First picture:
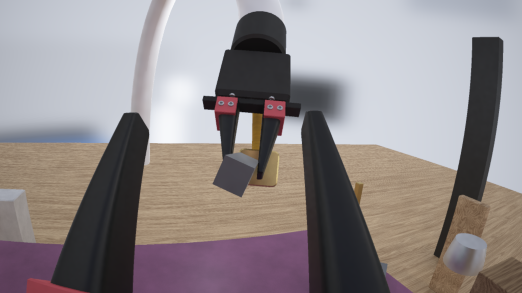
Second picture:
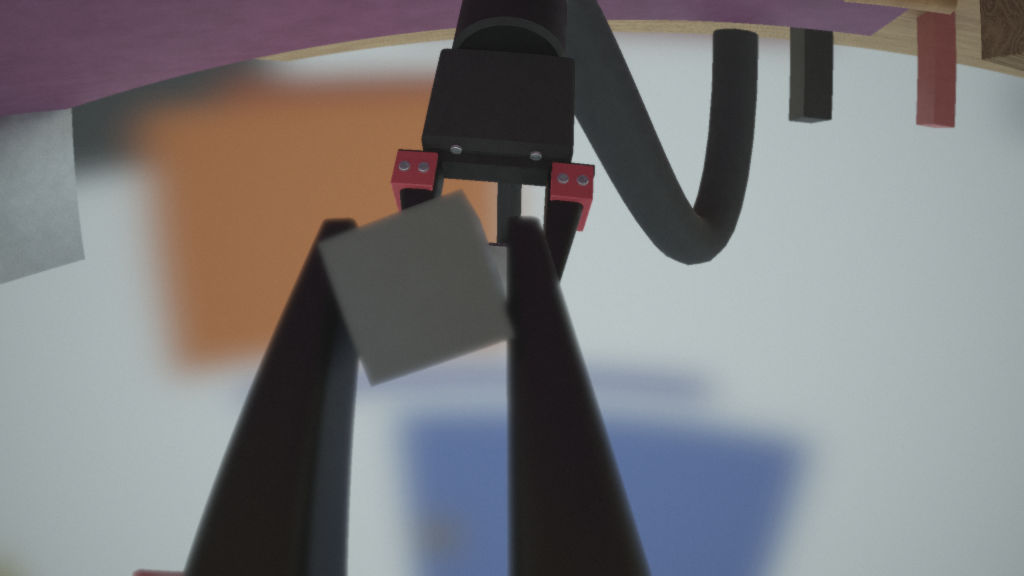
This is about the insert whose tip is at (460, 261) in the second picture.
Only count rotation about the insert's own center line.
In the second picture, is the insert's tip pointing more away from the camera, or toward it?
away
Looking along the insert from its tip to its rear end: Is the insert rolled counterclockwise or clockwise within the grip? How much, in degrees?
clockwise, 19°
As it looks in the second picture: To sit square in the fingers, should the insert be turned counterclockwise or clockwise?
clockwise
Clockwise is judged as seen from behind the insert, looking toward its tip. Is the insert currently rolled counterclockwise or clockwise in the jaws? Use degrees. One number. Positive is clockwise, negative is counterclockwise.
-19
